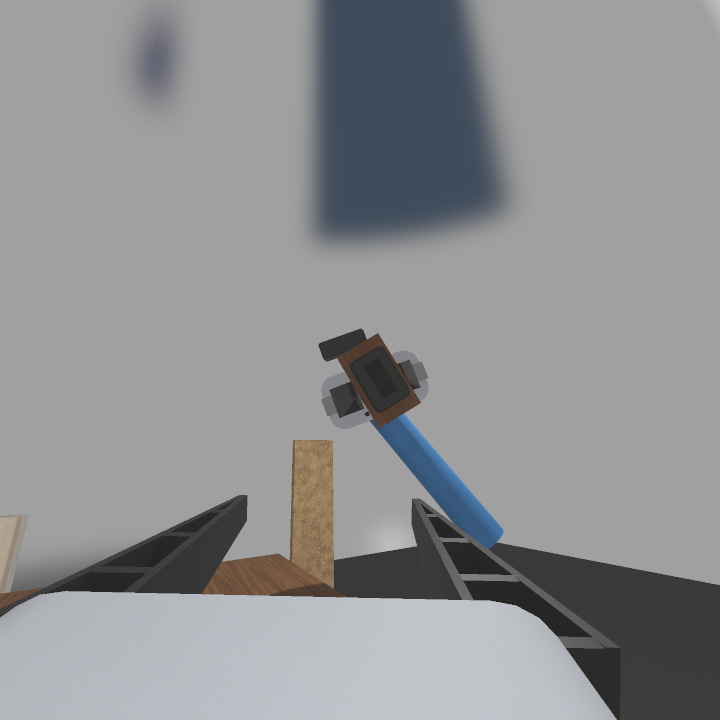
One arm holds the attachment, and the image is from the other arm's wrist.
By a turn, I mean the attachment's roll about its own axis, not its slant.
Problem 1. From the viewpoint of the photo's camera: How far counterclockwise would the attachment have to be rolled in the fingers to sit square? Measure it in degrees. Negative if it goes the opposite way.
-10.4
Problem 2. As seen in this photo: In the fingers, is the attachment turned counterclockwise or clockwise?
Counterclockwise
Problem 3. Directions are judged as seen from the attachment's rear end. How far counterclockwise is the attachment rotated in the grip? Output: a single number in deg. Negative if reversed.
-10.4
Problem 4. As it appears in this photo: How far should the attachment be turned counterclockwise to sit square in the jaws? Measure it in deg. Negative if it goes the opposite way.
-10.4
